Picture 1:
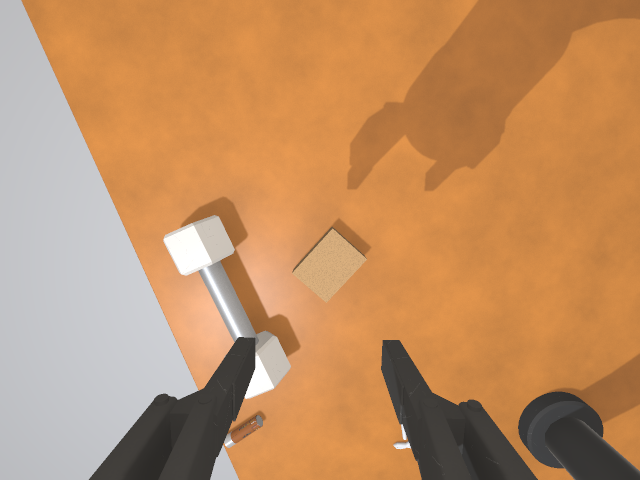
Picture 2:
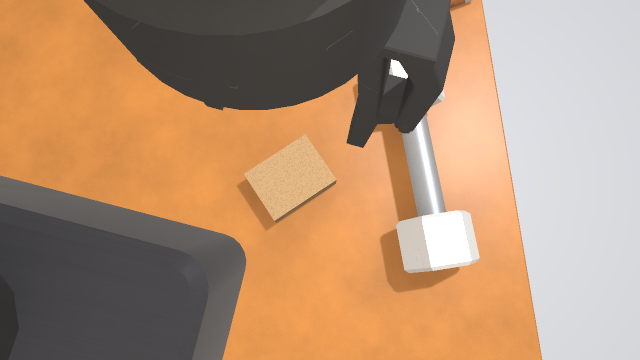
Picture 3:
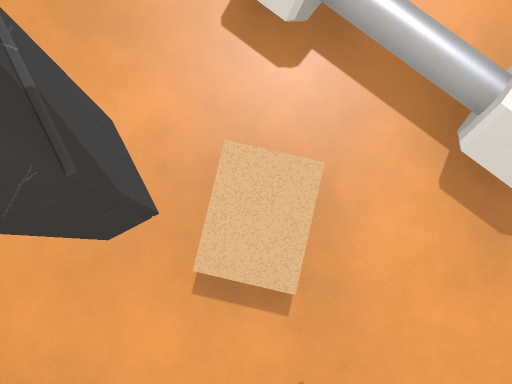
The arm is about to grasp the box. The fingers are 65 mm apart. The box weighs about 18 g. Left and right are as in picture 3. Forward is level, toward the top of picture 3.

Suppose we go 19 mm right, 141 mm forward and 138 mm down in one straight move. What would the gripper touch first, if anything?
Nothing
